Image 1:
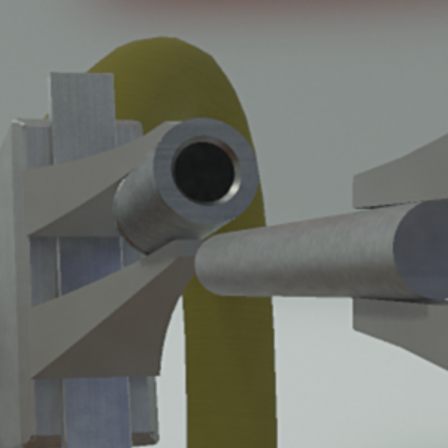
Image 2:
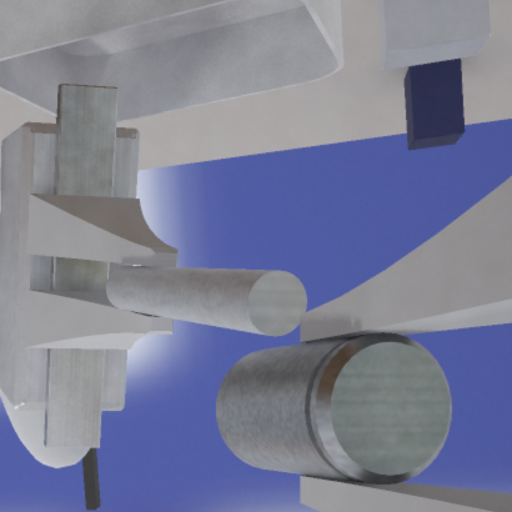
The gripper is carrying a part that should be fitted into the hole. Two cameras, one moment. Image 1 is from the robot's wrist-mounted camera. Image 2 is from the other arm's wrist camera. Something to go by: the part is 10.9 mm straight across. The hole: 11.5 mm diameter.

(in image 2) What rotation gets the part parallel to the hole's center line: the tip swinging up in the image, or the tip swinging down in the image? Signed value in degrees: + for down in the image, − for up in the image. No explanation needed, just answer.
-10
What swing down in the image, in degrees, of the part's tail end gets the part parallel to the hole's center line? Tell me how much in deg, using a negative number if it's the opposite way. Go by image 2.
10
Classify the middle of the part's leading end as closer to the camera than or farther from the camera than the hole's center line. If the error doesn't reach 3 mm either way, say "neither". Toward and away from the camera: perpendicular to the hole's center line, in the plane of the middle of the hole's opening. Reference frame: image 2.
farther
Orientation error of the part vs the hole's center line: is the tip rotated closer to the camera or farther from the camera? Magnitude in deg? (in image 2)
0 degrees
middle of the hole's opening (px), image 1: (206, 170)
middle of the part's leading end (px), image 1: (224, 264)
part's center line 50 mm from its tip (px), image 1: (342, 256)
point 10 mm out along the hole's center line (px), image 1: (224, 154)
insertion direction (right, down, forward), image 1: [-0.17, 0.20, 0.97]
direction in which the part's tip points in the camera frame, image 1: [-0.14, 0.03, 0.99]
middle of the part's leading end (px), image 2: (277, 303)
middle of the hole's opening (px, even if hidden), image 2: (272, 409)
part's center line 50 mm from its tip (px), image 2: (165, 291)
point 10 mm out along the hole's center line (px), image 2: (245, 409)
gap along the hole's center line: 1 mm
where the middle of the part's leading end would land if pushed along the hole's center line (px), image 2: (281, 302)
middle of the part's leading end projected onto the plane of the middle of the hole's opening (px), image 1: (222, 266)
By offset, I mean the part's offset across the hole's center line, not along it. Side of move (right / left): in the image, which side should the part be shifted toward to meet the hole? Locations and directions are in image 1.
Left
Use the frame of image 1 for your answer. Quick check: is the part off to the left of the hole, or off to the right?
It's off to the right.
